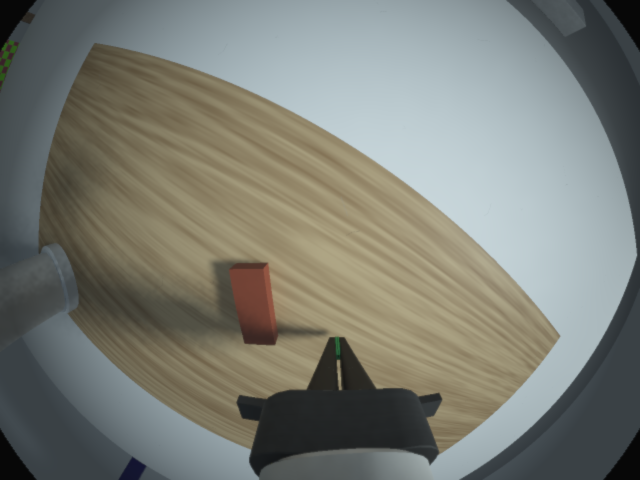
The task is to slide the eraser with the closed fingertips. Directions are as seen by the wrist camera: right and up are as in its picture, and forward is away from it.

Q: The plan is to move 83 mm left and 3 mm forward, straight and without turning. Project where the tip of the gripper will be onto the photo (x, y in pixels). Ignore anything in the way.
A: [223, 332]

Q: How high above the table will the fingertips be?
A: 7 mm

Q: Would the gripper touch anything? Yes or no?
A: Yes

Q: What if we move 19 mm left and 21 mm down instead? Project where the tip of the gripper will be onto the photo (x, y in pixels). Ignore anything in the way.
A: [309, 364]
